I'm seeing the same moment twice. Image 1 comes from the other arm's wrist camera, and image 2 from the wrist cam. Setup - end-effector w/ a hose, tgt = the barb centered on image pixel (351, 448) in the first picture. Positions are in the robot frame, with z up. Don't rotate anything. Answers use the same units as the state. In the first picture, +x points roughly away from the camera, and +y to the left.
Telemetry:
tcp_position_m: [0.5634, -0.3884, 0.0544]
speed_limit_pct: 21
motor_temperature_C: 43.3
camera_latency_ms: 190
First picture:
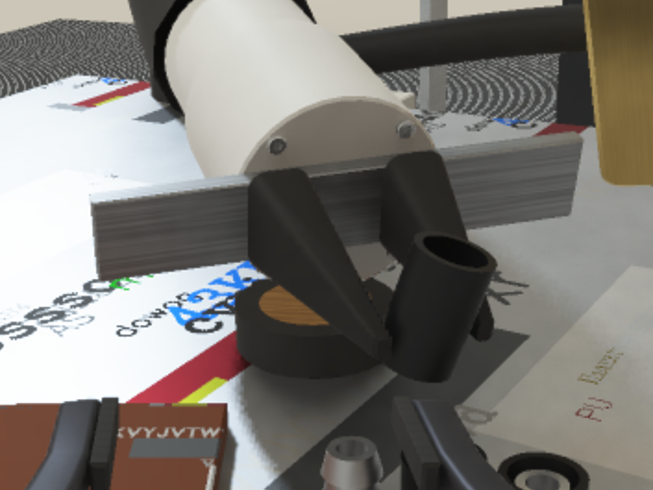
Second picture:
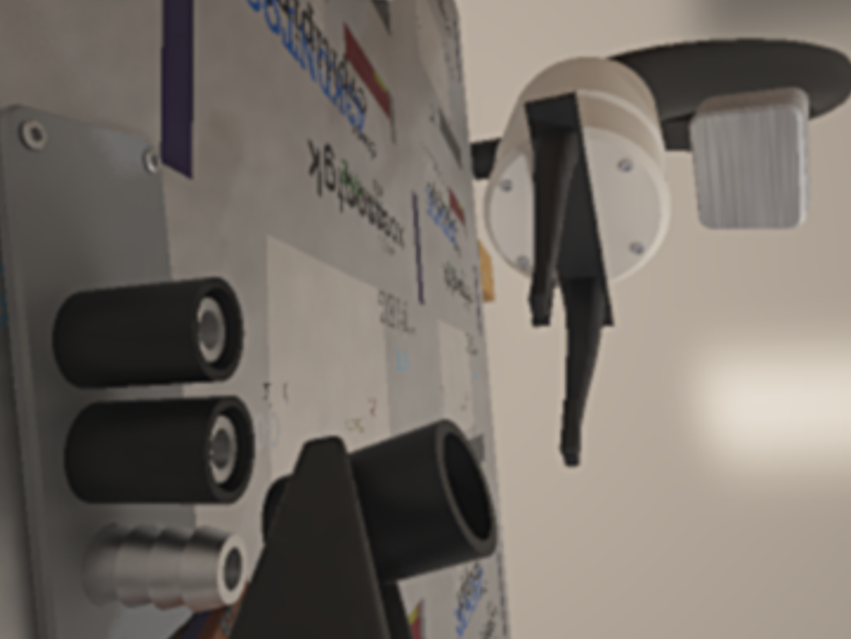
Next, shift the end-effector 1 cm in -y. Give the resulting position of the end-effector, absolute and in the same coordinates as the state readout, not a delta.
[0.5634, -0.3984, 0.0544]
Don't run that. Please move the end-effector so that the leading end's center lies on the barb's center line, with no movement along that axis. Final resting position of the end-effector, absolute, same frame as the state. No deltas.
[0.5568, -0.3742, 0.0544]
